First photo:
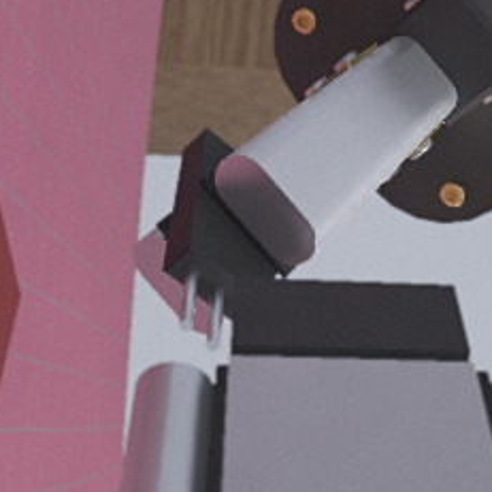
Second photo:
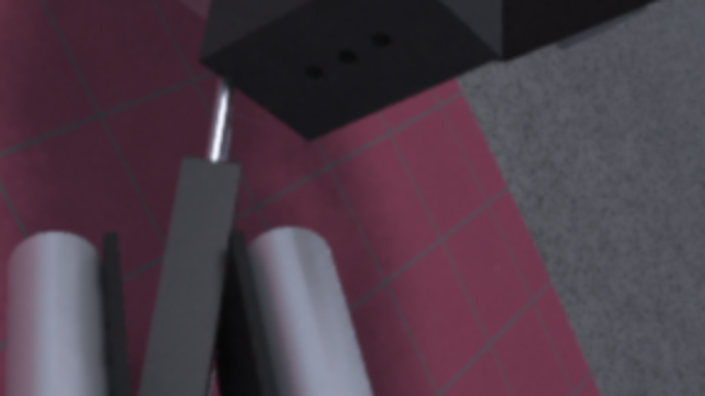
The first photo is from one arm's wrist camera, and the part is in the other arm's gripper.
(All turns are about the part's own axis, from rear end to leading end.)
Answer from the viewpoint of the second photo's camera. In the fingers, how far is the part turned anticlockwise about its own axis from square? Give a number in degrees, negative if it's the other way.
4.3
